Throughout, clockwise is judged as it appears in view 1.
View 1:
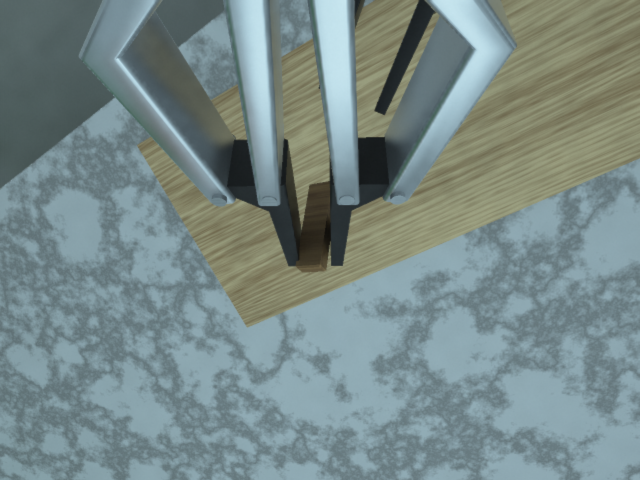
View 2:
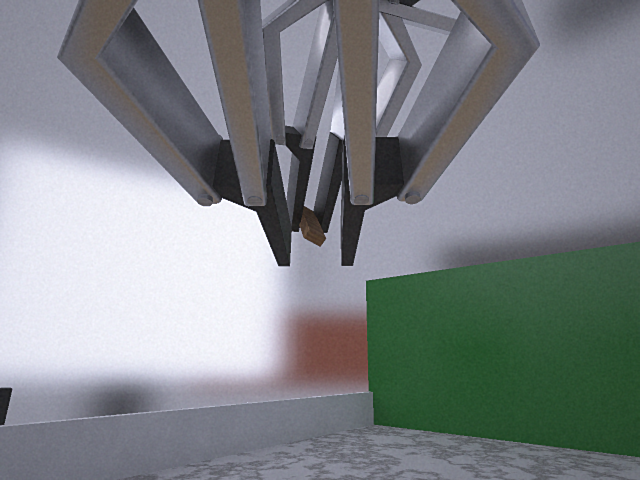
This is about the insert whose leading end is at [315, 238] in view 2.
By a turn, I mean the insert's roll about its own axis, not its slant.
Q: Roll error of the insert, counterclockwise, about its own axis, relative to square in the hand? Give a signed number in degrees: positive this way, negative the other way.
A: 24.1
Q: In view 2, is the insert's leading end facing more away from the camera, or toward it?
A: Toward
